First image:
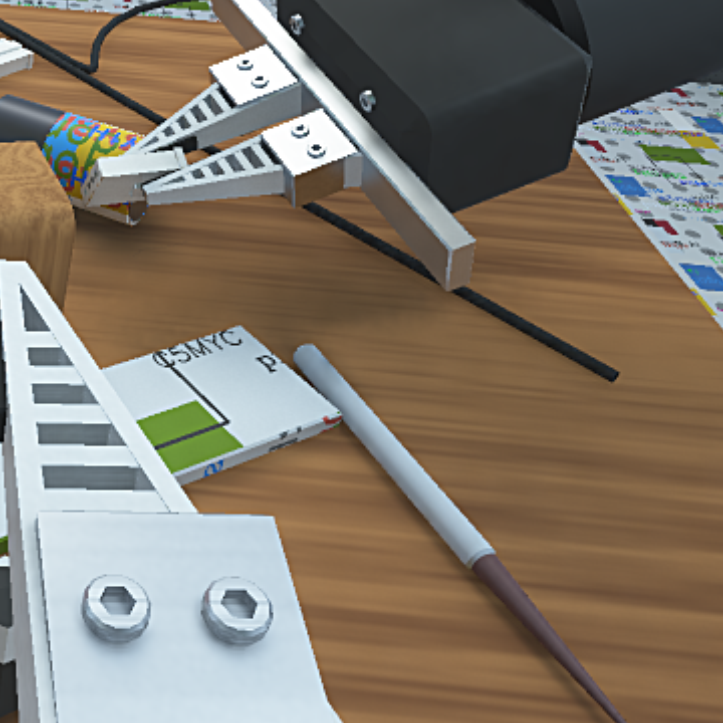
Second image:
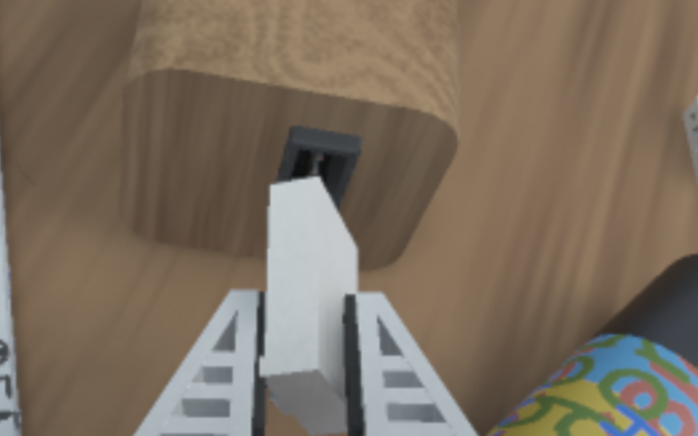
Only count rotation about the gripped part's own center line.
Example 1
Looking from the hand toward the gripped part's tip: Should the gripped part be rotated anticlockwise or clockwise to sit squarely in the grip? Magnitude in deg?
clockwise, 19.9 deg
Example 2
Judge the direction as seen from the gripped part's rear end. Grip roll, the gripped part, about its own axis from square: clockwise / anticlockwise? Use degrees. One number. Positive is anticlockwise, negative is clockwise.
+19.9
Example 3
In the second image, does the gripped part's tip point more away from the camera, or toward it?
away
